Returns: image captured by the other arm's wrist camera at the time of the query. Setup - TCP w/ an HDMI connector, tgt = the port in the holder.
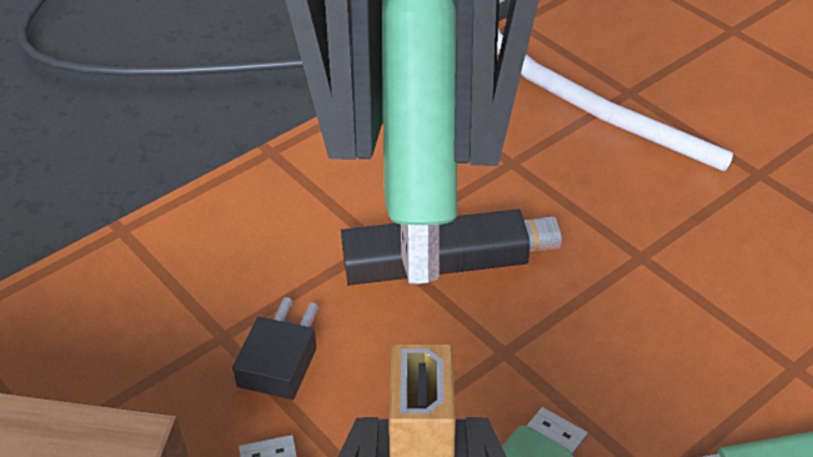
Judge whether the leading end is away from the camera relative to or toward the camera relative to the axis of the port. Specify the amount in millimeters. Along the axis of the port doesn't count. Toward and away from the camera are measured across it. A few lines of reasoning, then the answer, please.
Leading end at [420, 269], port at [422, 380]
Gap along the axis ≈ 23.7 mm
Pushed straight in, it lands at [420, 392]
Its miss has a component of 12.2 px toward the camera
Scale that way ≈ 3.93 px/mm
Offset = 12.2 / 3.93 = 3.1 mm
Answer: toward, 3.1 mm
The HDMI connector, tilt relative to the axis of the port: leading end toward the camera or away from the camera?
toward
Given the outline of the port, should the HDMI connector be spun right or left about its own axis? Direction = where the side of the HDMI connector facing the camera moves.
left
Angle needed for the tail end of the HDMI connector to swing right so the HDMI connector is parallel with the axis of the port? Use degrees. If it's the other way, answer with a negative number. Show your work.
Leading end at [420, 269]
30 mm back along its center line: [418, 64]
If it were straight, that would be at [419, 81]
The difference has a component of 1.5 px left
At about 7.34 px/mm, that's 1.5 / 7.34 = 0.2 mm
Its tail end leans asin(0.2 / 30) = 0° that way
Answer: 0
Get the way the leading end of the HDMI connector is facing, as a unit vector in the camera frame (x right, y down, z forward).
[0.01, 0.94, 0.33]
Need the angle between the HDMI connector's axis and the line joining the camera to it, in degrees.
73°
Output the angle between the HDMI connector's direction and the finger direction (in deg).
15°
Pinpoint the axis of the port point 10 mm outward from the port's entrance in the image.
[422, 331]
